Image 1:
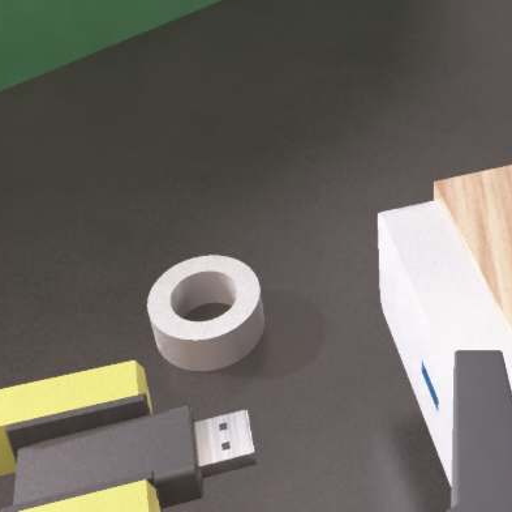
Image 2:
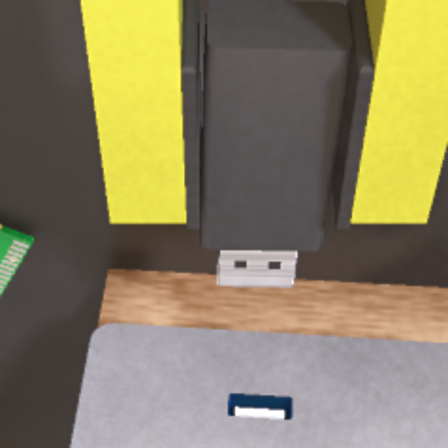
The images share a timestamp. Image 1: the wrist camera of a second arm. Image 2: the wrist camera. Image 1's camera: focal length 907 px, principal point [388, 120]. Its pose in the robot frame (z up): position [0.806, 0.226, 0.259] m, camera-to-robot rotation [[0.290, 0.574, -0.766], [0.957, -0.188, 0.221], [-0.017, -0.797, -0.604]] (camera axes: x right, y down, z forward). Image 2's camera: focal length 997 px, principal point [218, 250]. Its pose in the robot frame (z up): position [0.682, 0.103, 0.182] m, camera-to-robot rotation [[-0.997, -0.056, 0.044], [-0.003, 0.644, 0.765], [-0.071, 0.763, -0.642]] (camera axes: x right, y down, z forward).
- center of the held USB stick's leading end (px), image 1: [251, 436]
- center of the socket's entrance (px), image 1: [429, 385]
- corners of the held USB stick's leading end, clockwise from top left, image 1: [246, 408], [249, 421], [256, 464], [254, 451]
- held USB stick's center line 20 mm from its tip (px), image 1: [160, 459]
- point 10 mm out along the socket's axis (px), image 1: [389, 396]
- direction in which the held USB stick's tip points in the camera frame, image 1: [0.96, -0.19, 0.19]
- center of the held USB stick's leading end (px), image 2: [255, 277]
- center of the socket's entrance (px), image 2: [260, 406]
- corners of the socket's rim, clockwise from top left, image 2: [228, 392], [293, 396], [292, 419], [227, 415]
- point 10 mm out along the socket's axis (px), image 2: [262, 378]
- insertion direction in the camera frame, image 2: [0.00, 0.64, 0.77]
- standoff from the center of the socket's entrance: 42.6 mm
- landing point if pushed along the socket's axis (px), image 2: [248, 414]
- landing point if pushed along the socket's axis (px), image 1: [432, 387]

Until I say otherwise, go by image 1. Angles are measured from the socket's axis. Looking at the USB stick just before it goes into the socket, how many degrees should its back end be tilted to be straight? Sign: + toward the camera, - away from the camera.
+2°

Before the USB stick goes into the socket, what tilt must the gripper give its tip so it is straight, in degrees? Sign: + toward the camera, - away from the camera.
-2°

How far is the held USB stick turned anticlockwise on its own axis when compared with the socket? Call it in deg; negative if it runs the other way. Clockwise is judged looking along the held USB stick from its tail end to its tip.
4

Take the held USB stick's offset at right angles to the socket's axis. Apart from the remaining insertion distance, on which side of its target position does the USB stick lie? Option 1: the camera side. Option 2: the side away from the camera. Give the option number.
1

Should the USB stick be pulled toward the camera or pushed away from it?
pushed

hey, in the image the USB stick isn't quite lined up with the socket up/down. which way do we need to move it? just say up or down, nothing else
up

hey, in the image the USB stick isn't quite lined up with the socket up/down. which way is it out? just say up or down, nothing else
down
